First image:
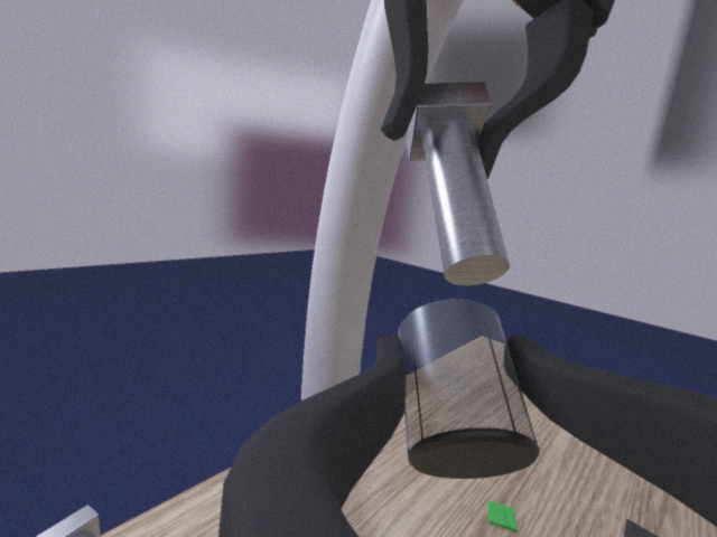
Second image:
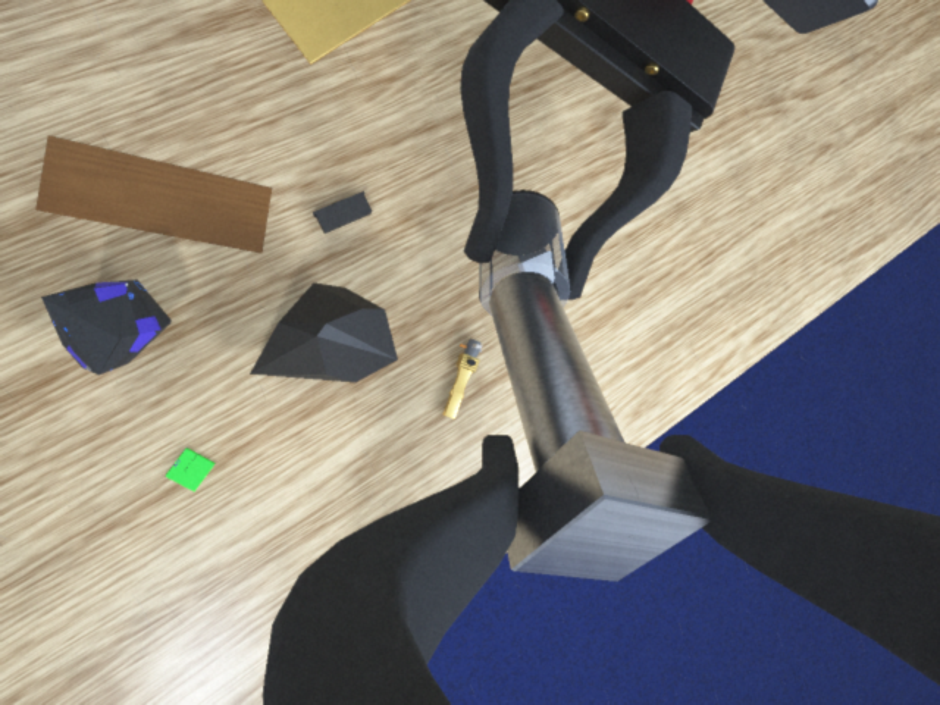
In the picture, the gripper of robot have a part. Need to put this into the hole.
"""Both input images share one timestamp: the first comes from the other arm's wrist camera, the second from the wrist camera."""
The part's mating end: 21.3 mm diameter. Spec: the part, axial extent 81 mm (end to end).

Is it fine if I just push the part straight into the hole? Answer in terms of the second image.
No. Swing the part's tail end 10 deg to the left and 10 deg away from the viewer, pivoting on its leading end. Move the part 15 mm away from the viewer. Then guide it straight in.
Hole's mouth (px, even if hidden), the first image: [448, 329]
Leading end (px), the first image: [476, 271]
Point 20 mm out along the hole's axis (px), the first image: [439, 283]
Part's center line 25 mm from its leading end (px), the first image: [463, 212]
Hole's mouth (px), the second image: [524, 296]
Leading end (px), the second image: [522, 299]
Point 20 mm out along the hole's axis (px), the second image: [527, 340]
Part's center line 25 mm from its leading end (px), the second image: [541, 353]
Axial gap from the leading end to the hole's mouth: 15 mm
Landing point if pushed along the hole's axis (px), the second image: [520, 265]
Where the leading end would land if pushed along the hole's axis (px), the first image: [487, 307]
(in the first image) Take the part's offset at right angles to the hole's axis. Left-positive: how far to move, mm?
13 mm
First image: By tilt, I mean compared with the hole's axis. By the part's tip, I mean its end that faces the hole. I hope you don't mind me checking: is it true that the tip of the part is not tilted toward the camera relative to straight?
Yes
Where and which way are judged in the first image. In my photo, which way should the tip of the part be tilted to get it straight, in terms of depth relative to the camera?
Toward the camera
